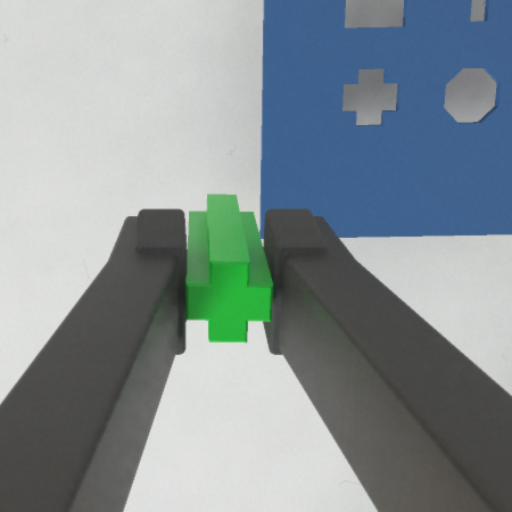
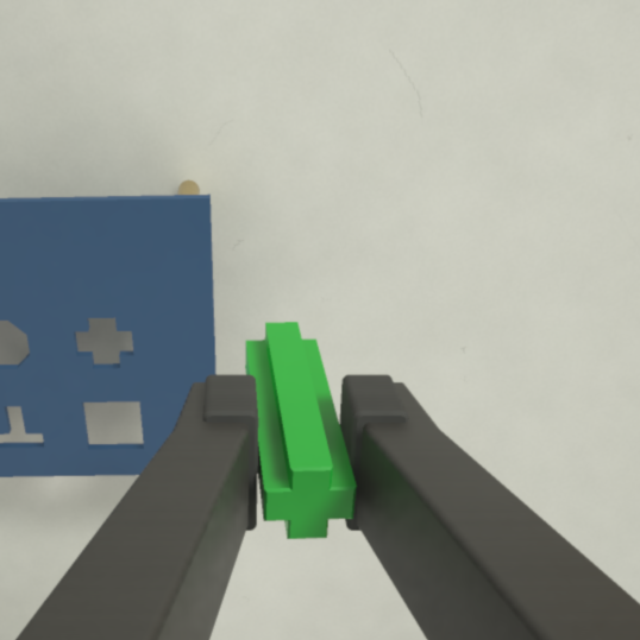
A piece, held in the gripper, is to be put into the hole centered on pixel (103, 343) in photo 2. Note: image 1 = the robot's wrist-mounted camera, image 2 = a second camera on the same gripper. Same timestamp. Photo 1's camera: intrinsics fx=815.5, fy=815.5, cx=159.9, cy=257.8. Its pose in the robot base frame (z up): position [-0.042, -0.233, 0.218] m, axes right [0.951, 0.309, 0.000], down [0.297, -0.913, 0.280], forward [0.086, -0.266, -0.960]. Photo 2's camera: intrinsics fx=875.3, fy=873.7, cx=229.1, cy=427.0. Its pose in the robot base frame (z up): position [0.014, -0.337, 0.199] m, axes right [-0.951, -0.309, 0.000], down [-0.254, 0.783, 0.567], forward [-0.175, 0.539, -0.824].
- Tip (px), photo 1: [220, 225]
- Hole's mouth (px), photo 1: [371, 97]
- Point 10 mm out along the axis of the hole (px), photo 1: [382, 101]
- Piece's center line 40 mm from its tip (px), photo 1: [228, 294]
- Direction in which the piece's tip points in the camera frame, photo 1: [0.04, -0.30, 0.95]
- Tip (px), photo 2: [280, 352]
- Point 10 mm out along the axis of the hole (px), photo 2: [98, 365]
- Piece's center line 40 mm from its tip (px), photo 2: [306, 487]
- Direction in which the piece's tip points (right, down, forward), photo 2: [-0.04, -0.55, 0.83]
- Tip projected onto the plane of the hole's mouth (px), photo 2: [271, 259]
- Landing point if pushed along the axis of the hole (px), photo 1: [208, 184]
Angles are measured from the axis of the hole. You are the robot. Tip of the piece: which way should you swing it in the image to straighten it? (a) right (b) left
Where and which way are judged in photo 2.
a
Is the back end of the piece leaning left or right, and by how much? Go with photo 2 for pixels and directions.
Right, 2°
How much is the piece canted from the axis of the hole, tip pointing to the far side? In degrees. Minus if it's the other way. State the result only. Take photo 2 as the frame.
1
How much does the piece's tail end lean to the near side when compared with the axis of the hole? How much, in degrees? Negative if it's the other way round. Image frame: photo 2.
1
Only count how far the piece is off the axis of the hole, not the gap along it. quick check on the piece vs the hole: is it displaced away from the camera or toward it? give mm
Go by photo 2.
toward the camera, 25.2 mm
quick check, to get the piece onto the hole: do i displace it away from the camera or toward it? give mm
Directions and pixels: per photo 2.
away from the camera, 25.2 mm
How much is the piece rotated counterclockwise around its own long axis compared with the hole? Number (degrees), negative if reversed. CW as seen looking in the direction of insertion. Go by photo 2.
-1
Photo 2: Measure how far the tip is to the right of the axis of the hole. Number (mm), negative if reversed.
35.7
